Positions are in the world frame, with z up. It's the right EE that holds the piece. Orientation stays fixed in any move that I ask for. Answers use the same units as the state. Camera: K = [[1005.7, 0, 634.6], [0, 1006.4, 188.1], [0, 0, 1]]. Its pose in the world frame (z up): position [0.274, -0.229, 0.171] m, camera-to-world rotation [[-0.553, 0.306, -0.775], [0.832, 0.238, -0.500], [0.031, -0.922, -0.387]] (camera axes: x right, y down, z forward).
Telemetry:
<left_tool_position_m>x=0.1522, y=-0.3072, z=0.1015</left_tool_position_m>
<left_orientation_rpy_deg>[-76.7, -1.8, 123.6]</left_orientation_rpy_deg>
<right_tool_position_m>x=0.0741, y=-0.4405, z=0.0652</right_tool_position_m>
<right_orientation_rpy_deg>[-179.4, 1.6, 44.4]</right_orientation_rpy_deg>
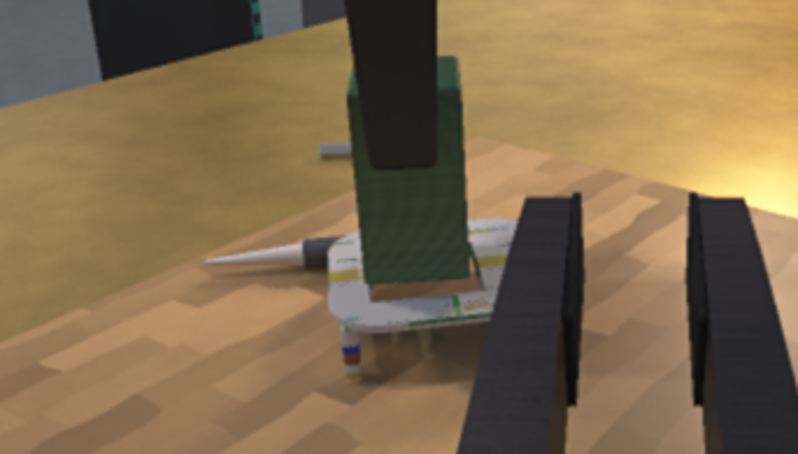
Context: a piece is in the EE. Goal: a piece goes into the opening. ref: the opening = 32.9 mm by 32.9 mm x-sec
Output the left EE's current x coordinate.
0.1522
